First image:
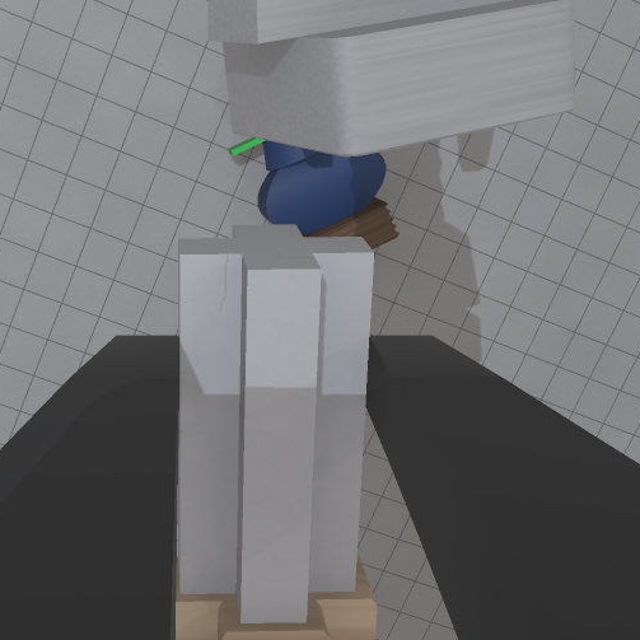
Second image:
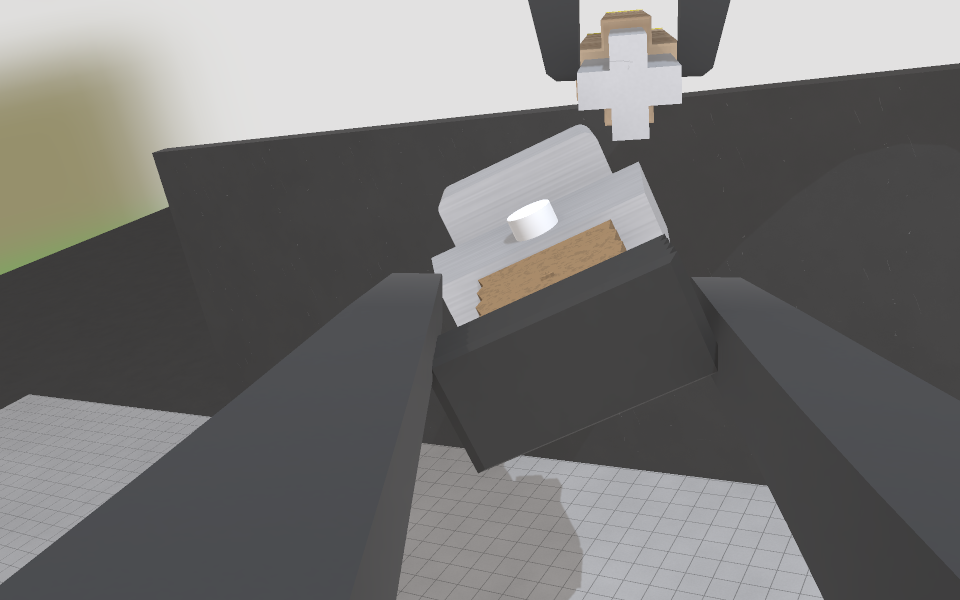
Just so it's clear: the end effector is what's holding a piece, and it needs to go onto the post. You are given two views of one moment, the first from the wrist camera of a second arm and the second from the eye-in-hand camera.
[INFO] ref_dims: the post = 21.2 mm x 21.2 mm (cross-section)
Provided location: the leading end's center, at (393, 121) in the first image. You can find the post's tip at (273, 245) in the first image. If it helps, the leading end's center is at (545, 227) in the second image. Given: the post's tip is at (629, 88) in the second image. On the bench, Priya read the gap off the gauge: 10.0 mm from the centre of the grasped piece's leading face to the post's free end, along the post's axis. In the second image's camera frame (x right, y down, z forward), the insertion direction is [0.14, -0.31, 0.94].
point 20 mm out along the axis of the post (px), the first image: (278, 60)
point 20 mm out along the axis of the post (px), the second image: (630, 98)
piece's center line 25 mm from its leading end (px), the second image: (551, 258)
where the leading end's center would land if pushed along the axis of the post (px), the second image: (548, 216)
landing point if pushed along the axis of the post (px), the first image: (389, 198)
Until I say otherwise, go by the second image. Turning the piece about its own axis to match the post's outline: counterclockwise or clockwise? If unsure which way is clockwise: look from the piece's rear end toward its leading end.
clockwise
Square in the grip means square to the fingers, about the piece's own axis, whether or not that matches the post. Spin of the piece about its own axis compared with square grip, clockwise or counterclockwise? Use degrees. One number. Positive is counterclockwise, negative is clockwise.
+26
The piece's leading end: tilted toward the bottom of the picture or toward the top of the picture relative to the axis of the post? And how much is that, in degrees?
1° down
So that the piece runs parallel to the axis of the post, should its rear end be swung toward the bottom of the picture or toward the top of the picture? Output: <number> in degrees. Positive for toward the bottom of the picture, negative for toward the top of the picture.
+1
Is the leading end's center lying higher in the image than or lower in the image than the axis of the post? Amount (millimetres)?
28 mm lower
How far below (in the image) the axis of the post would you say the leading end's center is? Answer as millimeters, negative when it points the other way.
+28
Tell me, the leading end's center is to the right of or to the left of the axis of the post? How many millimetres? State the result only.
16 mm left
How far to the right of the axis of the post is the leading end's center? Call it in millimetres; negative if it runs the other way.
-16
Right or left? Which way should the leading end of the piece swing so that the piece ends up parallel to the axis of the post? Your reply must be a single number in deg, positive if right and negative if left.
+7
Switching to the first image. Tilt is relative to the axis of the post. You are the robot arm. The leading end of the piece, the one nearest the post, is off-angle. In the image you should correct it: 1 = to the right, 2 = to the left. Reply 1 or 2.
2
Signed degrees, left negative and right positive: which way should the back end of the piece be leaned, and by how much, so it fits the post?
+7°
